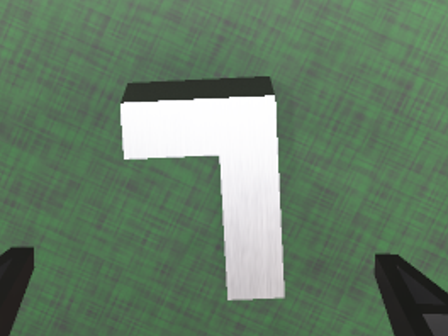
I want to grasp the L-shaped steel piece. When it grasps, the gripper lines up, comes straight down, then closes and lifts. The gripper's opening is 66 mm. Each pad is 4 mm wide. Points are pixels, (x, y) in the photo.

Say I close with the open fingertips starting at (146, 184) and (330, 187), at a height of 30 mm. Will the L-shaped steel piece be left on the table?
Yes.
